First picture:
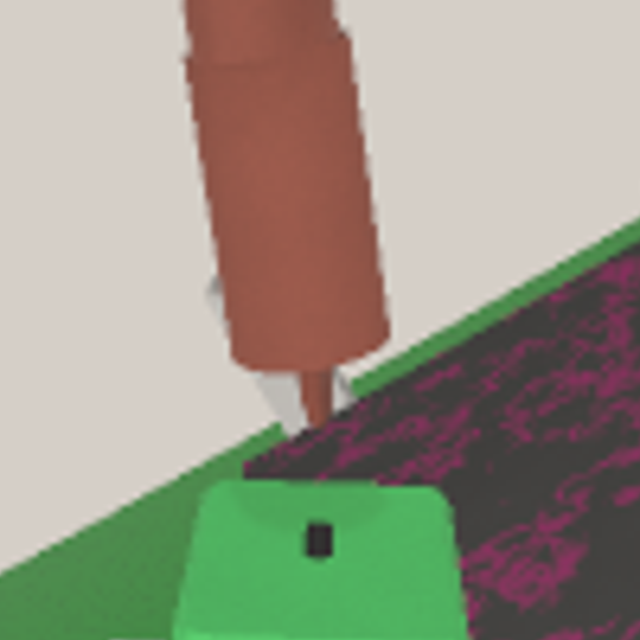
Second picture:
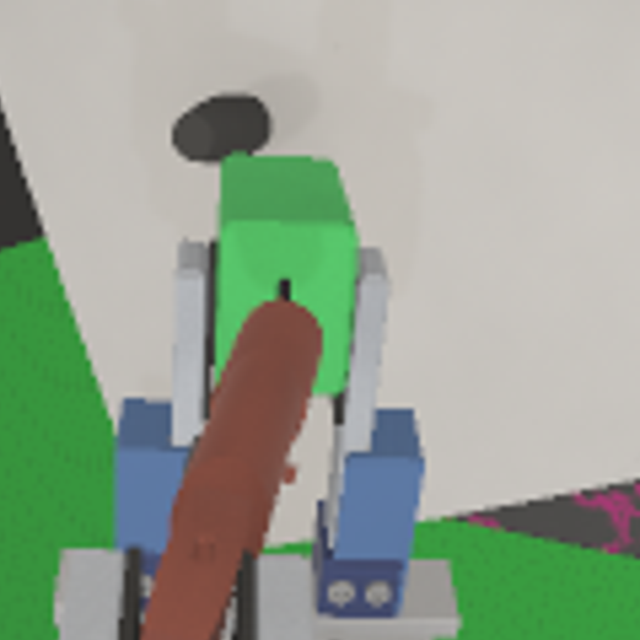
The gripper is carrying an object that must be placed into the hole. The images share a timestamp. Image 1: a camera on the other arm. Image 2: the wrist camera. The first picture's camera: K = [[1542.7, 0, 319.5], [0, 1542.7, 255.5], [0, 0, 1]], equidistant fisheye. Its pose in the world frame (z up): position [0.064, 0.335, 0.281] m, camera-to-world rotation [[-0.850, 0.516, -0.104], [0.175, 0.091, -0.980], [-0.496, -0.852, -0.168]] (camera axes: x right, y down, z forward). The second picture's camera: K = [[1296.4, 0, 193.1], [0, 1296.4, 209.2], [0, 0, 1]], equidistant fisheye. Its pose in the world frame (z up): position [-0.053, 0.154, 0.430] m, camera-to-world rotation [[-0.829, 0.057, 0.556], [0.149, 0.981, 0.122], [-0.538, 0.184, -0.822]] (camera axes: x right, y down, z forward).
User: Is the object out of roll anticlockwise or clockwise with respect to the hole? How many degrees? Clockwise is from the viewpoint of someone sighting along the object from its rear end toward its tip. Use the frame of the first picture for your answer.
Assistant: Hard to tell from this view: probably between 30° clockwise and 1° anticlockwise. A closer look or another angle would help.
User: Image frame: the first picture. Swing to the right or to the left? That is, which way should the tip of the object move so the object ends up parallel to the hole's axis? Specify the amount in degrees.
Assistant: 10° left
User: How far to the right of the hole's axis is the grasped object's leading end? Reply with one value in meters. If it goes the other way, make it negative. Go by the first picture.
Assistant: -0.0001
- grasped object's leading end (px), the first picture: (322,415)
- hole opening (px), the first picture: (318,540)
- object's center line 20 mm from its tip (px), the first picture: (289,198)
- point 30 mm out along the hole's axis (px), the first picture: (329,222)
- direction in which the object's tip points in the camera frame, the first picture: [0.14, 0.96, 0.26]
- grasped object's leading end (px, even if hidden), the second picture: (286,325)
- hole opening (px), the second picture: (283,298)
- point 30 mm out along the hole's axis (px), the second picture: (292,369)
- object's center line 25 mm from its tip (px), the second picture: (265,386)
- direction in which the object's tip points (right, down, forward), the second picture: [0.19, -0.29, 0.94]
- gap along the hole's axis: 0.0122 m
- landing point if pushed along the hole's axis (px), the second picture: (283,298)
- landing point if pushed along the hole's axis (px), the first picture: (317,539)
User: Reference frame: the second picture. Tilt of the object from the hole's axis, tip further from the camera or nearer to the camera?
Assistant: further
